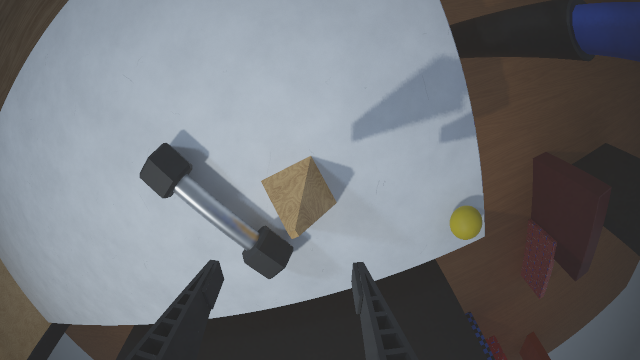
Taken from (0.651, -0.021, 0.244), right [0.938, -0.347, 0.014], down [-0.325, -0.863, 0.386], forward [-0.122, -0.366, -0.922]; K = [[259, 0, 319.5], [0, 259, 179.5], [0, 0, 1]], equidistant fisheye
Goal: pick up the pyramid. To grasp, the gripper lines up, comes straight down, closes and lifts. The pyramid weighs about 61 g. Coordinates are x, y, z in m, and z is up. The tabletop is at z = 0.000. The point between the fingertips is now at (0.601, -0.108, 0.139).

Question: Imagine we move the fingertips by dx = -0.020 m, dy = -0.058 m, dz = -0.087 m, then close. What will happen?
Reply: The fingers miss it, and close on air.

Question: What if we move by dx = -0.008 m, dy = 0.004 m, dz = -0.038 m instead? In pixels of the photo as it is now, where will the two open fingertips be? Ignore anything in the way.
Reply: (225, 231) and (331, 231)

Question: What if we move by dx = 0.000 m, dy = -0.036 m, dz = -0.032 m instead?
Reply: (260, 275) and (360, 275)

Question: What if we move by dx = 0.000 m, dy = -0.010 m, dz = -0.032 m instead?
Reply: (242, 249) and (350, 249)

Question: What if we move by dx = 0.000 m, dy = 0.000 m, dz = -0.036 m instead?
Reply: (237, 234) and (345, 234)
